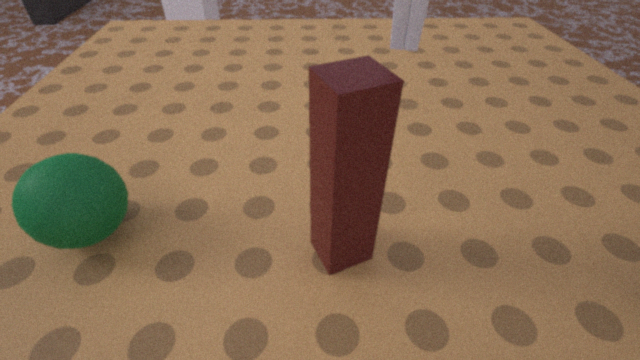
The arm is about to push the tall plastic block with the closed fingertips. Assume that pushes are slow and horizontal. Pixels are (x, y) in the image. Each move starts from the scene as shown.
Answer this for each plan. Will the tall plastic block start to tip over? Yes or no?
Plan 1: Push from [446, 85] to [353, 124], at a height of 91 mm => Yes
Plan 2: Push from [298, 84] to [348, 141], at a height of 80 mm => Yes
